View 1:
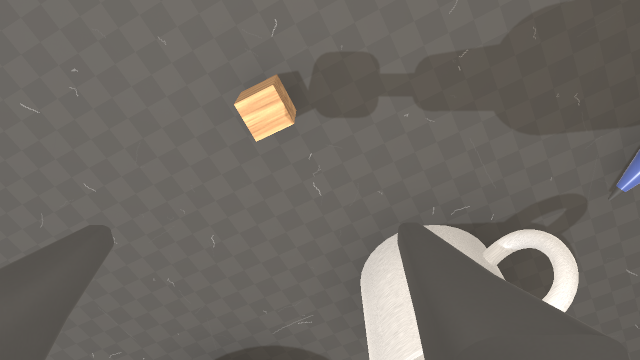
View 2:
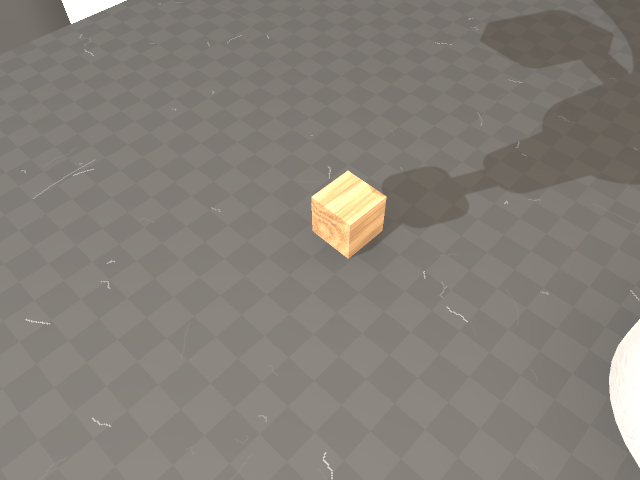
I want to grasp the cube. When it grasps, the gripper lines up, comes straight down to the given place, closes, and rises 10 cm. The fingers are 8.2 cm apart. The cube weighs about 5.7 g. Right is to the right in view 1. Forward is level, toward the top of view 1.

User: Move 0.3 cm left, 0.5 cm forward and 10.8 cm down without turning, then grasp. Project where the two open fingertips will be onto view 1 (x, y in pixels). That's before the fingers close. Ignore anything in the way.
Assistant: (196, 105) and (359, 104)

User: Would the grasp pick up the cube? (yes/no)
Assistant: yes

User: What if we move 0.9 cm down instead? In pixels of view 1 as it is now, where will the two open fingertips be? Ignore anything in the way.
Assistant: (125, 218) and (392, 216)

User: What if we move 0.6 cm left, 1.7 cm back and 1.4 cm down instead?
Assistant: (122, 254) and (368, 252)

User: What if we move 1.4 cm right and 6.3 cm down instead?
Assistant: (211, 150) and (408, 148)

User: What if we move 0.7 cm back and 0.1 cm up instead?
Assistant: (116, 256) and (396, 254)

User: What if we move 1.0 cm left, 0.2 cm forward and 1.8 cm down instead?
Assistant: (103, 200) and (357, 198)

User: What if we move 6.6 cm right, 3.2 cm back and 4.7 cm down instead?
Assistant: (336, 236) and (532, 235)

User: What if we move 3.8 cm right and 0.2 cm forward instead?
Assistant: (244, 230) and (532, 228)

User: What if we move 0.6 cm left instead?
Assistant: (90, 236) and (376, 234)
